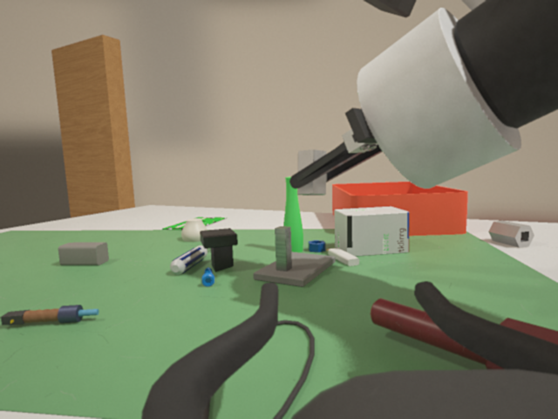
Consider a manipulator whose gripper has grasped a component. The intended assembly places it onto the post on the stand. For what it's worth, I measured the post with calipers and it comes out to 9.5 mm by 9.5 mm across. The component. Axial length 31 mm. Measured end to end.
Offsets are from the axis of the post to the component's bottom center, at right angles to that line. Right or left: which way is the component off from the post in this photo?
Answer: It's off to the right.
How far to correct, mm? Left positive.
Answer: 22.0 mm
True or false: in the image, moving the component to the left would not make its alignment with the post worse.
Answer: True
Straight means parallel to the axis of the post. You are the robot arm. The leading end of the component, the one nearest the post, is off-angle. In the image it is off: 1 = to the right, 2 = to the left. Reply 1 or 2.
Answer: 2
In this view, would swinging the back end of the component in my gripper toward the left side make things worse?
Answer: No
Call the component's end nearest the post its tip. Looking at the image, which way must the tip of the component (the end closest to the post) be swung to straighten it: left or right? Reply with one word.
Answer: right
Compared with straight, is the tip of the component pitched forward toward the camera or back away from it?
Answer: The tip is pitched forward toward the camera.
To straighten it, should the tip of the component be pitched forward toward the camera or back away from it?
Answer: The tip should be pitched back away from the camera.
